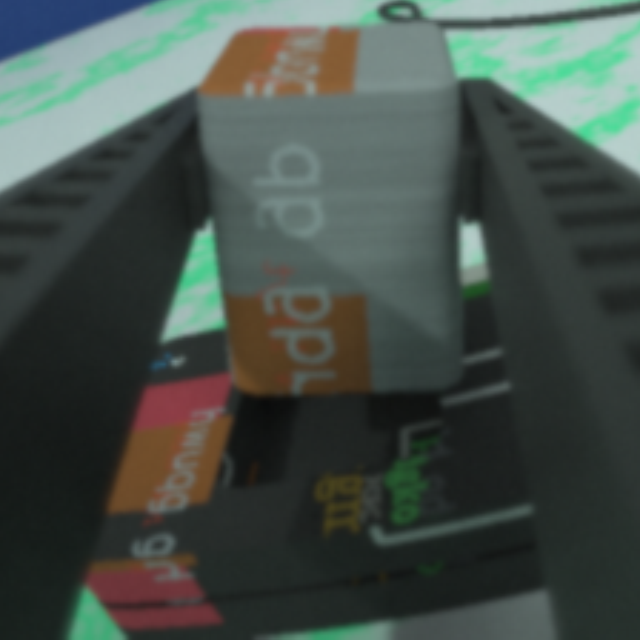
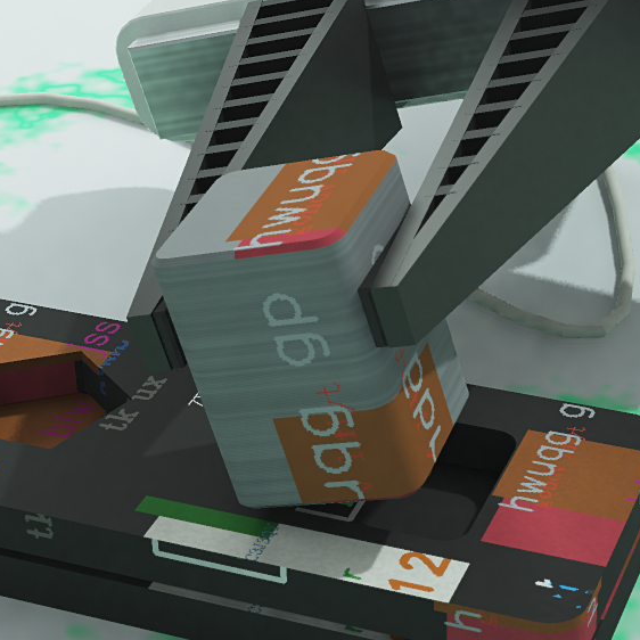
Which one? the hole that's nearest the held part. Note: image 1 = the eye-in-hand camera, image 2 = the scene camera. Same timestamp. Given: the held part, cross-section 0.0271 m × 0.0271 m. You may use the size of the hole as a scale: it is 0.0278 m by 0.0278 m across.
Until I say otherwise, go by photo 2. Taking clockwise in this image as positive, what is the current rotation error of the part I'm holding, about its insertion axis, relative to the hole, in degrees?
-2.6°
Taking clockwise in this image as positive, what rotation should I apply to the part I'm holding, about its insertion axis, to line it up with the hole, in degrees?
+2.6°
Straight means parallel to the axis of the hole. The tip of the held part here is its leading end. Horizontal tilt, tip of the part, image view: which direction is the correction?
Left
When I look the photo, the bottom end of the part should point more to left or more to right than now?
left
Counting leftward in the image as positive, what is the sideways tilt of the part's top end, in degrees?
15.2°
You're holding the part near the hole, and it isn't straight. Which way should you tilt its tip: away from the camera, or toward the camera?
away
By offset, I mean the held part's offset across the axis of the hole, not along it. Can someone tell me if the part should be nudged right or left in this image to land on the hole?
It should be nudged right.
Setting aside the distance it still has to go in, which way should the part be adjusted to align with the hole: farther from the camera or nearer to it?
Farther
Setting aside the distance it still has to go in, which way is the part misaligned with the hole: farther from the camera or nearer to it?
Nearer
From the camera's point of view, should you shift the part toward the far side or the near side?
The far side
